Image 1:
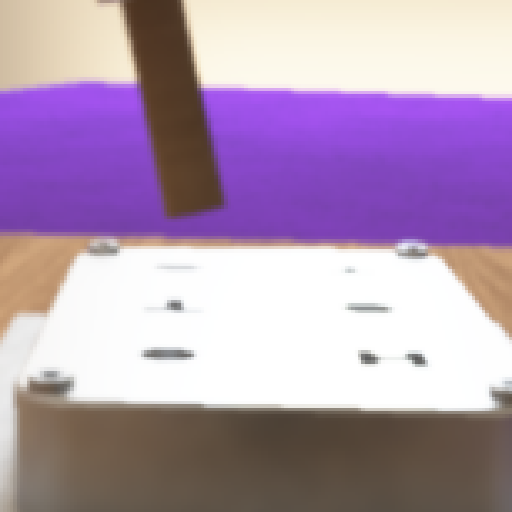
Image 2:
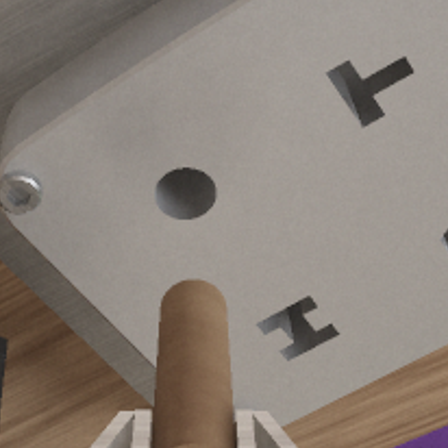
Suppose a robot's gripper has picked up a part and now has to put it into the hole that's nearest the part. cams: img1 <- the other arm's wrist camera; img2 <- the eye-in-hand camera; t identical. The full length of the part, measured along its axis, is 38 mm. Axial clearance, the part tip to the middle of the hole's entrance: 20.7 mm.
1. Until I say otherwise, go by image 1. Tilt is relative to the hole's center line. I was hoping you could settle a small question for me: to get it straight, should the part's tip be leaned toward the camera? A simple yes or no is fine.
No

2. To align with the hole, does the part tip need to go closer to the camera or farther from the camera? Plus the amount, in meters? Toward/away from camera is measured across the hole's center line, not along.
0.0024 m farther

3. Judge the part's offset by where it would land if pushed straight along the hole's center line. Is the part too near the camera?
Yes

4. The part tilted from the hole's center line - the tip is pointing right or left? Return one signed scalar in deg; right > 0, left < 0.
12

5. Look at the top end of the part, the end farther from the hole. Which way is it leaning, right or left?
Left
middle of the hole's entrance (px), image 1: [168, 354]
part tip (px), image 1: [195, 212]
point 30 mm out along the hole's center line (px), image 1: [169, 143]
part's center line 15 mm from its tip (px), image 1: [173, 105]
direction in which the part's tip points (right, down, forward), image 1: [0.21, 0.98, 0.06]
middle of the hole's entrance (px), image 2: [185, 194]
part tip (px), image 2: [193, 309]
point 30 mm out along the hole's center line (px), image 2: [195, 329]
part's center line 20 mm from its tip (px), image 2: [193, 387]
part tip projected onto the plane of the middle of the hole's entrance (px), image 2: [186, 219]
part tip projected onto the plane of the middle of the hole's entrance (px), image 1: [194, 359]

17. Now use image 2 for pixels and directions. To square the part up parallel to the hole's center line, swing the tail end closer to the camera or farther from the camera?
farther

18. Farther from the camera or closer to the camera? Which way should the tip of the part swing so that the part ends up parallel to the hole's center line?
closer

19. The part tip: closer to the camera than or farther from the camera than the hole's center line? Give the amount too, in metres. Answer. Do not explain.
0.0044 m farther
